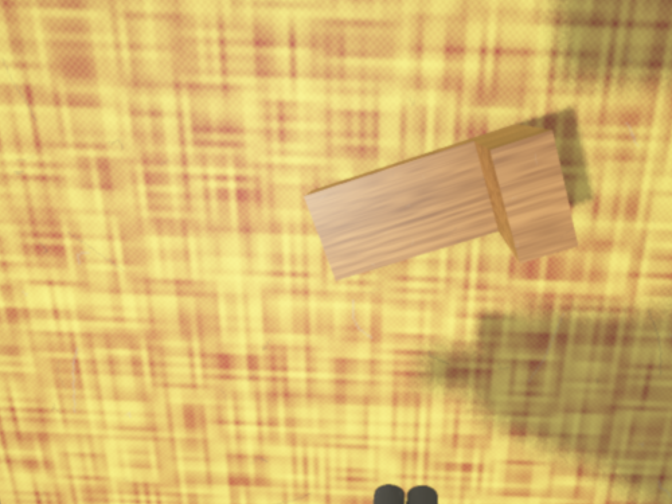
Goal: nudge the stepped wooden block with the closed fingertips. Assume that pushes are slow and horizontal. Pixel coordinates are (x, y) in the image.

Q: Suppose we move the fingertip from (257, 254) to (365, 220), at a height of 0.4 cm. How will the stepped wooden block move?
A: It slides along with almost no turn.
